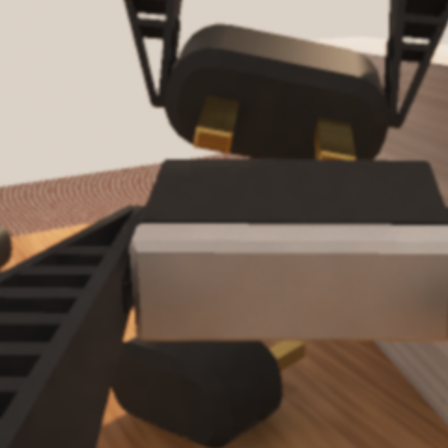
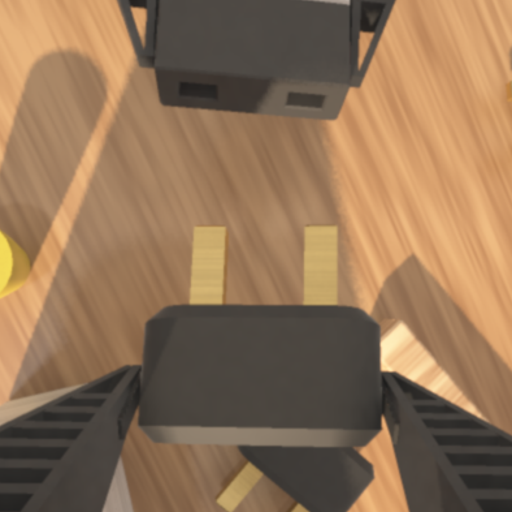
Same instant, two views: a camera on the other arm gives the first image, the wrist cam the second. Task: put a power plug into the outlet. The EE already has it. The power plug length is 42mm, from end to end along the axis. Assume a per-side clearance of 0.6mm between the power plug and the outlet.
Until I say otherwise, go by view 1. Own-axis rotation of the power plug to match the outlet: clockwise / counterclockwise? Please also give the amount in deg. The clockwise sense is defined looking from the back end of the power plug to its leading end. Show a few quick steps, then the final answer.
Across its leading end, its midline runs from [194, 138] to [353, 168]
Matched to the outlet, that would run from [193, 153] to [355, 154]
So it's rolled about 11° counterclockwise
Final answer: 11° clockwise
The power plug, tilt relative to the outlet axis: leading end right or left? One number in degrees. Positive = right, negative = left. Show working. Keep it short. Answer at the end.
Leading end at [274, 153]
30 mm back along its center line: [278, 96]
If it were straight, that would be at [278, 96]
The difference has a component of 0.0 px right
At about 4.78 px/mm, that's 0.0 / 4.78 = 0.0 mm
Its back end leans asin(0.0 / 30) = 0° that way
Final answer: 0
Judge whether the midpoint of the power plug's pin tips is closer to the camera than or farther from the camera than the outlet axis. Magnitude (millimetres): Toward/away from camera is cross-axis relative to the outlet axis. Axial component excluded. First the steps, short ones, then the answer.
View 1: leading end at [274, 153], outlet at [296, 201]
View 2: leading end at [266, 227], outlet at [252, 96]
Let g be the gap along the axis, d the offset away from view 1's camera, and s the offset to the right in view 1
s ≈ -3.8 mm
In view 1 it looks 8.3 mm out along the axis: 0.45 g - 0.89 d - 0.03 s = 8.3
In view 2 it looks 24.5 mm out along the axis: 0.85 g + 0.53 d - 0.01 s = 24.5
Solving: g = 26.2 mm, d = 4.1 mm
Final answer: 4.1 mm farther
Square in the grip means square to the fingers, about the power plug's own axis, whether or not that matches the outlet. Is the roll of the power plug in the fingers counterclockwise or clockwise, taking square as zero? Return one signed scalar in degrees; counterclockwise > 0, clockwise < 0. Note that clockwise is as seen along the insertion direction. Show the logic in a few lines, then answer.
Across its leading end, its midline runs from [194, 138] to [353, 168]
Square in the fingers, that would run from [193, 146] to [354, 160]
So it's rolled about 7° counterclockwise
Final answer: 7
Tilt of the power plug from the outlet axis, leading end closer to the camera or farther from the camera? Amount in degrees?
0°
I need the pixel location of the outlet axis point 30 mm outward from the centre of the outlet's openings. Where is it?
[297, 124]
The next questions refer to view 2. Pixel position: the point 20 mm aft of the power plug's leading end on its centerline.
[263, 326]
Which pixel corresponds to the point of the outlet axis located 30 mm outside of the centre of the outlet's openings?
[247, 238]
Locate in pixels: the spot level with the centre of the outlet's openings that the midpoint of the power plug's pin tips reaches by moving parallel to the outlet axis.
[269, 109]
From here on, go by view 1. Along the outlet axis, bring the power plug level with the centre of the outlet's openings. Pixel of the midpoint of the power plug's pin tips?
[269, 226]
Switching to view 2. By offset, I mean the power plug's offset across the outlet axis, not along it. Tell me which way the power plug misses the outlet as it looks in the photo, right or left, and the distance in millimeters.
Right, 3.6 millimeters
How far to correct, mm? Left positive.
3.6 mm
